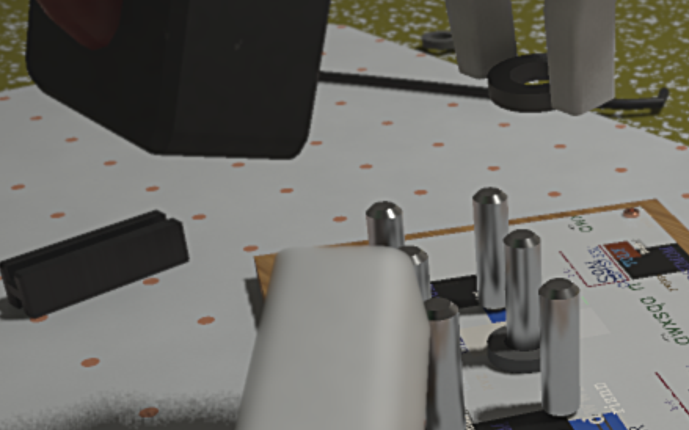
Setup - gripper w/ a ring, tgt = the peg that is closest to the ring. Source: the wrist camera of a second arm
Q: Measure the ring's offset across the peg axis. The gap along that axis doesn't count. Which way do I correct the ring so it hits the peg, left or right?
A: right
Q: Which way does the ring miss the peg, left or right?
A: left
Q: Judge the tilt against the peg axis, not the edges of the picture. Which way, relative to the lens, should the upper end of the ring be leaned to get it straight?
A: Away from the lens
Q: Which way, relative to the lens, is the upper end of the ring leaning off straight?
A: Toward the lens
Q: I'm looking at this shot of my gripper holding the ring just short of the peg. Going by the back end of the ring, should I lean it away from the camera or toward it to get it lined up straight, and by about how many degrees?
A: Away from the camera, 6.4°
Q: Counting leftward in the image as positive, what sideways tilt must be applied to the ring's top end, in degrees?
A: -4.2°
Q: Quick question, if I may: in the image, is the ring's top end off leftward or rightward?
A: It is off 4.2° leftward.
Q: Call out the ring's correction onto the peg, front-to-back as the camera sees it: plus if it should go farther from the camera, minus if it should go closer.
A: +3.6 mm
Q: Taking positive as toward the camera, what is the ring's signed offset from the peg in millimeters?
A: +3.6 mm
